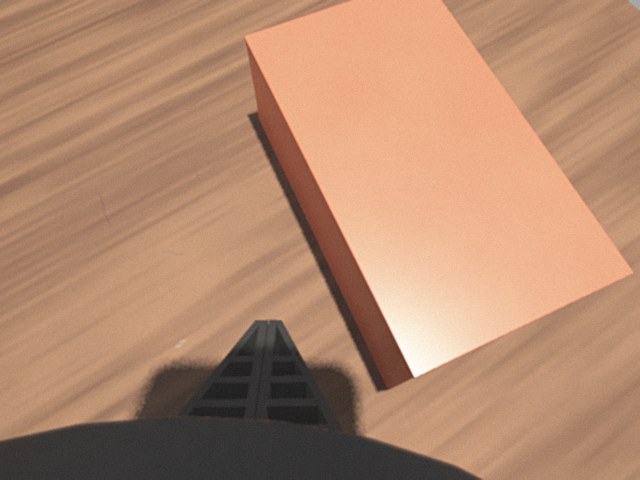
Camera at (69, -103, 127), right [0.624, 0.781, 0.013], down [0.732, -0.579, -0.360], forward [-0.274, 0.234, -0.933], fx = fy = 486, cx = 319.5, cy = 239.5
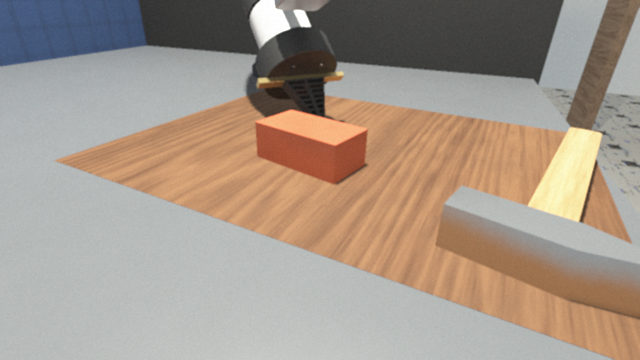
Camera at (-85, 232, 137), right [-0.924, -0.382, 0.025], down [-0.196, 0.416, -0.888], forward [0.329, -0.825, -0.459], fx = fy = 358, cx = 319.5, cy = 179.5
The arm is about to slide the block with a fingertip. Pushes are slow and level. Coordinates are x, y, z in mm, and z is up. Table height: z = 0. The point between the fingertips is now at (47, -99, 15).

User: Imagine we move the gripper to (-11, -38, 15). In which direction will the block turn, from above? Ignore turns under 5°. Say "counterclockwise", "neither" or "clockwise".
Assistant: clockwise

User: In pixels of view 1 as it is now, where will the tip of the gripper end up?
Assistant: (318, 49)

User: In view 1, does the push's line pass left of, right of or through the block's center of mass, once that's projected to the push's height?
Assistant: Left of it
